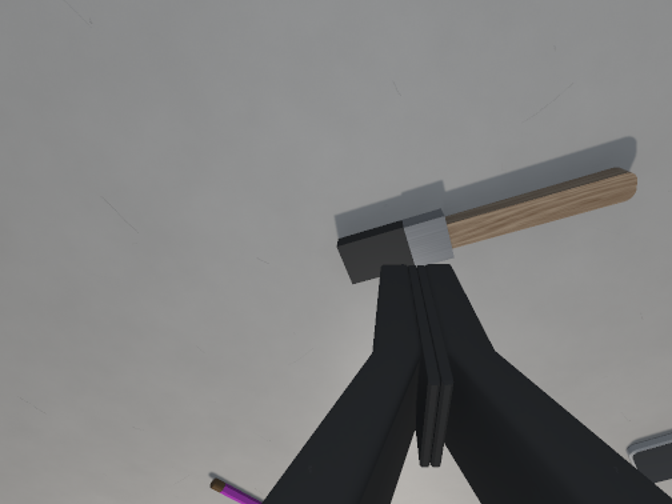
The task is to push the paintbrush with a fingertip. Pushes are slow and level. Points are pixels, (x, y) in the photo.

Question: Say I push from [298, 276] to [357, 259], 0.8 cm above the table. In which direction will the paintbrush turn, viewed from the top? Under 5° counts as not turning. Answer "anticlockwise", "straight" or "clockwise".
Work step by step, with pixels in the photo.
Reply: In the photo, it goes mostly right.
The center of mass is at [460, 229].
The push's line passes through the center of mass.
Pushing right, through the center of mass, slides it with almost no turn.
Answer: straight
